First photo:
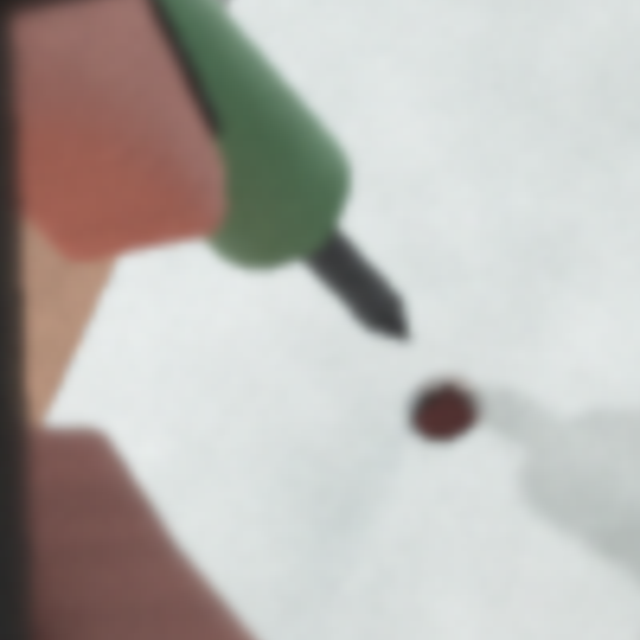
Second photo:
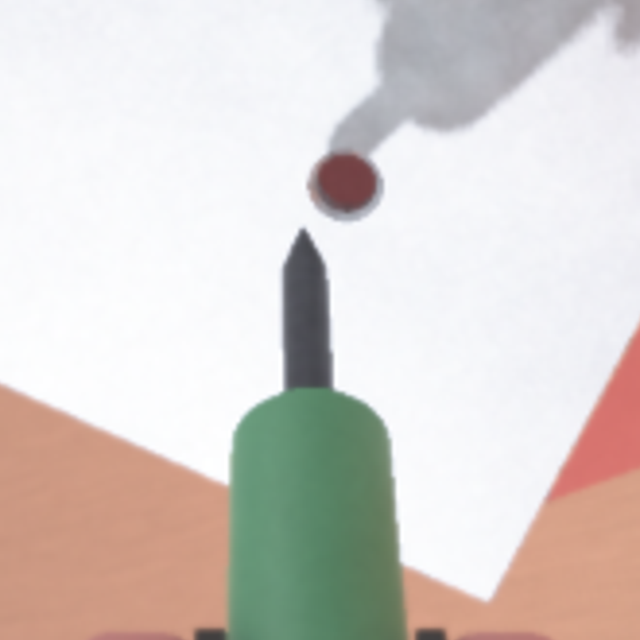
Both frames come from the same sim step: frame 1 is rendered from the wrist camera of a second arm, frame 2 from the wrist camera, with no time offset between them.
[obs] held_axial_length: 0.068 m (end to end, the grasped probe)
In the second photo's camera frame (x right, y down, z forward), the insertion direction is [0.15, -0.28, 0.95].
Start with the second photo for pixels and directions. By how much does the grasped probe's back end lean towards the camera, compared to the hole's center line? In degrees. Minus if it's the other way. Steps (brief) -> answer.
Tip at x=303, y=229
30 mm back along its center line: x=313, y=520
If it were straight, that would be at x=241, y=407
The difference has a component of 96.3 px farther from the camera
At about 14.64 px/mm, that's 96.3 / 14.64 = 6.6 mm
Its back end leans asin(6.6 / 30) = 13° that way, so its tip points closer to the camera
Final answer: -13

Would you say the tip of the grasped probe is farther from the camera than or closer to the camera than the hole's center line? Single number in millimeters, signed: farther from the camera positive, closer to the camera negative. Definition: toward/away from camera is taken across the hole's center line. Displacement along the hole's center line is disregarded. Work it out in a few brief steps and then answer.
The second photo: tip at x=303, y=229, hole at x=345, y=186
The first photo: tip at x=409, y=340, hole at x=443, y=409
Let g be the gap along the axis, d the offset away from the second photo's camera, and s the offset to the right in the second photo
s ≈ -2.1 mm
In the second photo it looks 4.0 mm out along the axis: 0.35 g + 0.94 d + 0.02 s = 4.0
In the first photo it looks 5.1 mm out along the axis: 0.55 g + 0.27 d - 0.79 s = 5.1
Solving: g = 5.1 mm, d = 2.4 mm
Final answer: 2.4

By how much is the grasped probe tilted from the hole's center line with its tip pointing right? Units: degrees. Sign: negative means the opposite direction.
-12
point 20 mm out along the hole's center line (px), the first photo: x=414, y=239
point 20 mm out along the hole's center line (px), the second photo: x=315, y=285
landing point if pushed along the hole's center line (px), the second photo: x=311, y=205
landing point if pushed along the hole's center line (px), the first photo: x=416, y=382

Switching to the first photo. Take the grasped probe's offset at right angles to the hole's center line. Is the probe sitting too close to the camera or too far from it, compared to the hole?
Too far

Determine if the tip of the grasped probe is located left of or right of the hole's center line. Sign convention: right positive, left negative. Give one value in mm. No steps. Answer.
-1.6
